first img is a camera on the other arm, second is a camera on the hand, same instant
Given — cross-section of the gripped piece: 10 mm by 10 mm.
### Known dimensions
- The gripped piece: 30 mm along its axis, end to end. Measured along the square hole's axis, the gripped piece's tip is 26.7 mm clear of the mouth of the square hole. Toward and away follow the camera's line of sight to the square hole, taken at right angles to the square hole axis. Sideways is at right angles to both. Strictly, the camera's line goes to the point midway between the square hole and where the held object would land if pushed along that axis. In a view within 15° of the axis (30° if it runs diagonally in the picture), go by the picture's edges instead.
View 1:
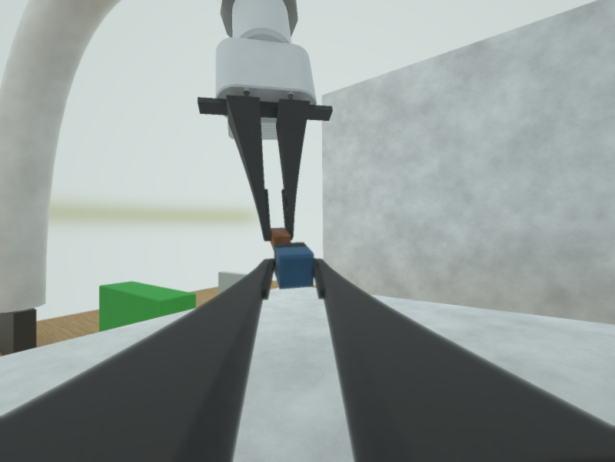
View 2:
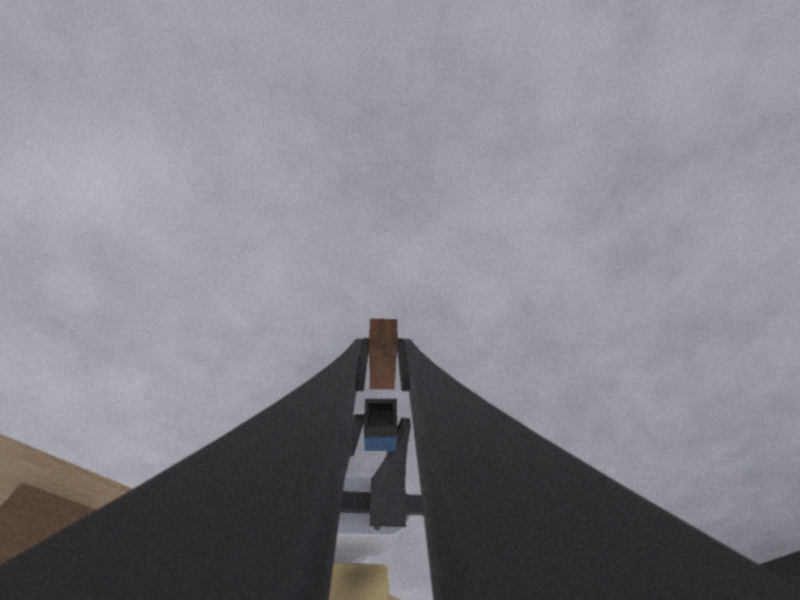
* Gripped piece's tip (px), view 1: (282, 244)
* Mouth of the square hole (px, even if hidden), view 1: (288, 256)
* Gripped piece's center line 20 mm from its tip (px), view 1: (278, 237)
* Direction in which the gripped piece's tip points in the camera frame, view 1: [0.21, 0.18, -0.96]
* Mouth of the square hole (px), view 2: (380, 412)
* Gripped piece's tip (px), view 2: (382, 378)
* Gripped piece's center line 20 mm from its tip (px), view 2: (383, 347)
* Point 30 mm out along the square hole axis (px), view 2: (381, 374)
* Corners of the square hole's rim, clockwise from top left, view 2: (369, 402), (392, 402), (392, 423), (368, 423)
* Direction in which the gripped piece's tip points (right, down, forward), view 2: [-0.05, 0.73, 0.68]
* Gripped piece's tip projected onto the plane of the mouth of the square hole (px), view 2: (381, 412)
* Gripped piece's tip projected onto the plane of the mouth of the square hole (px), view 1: (289, 256)

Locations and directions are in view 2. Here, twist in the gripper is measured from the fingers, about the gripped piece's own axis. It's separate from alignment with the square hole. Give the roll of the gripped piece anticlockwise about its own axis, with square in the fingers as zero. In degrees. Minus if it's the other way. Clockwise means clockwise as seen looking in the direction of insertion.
0.0

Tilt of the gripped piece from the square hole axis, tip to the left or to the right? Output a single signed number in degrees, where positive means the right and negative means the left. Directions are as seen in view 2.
-0.4
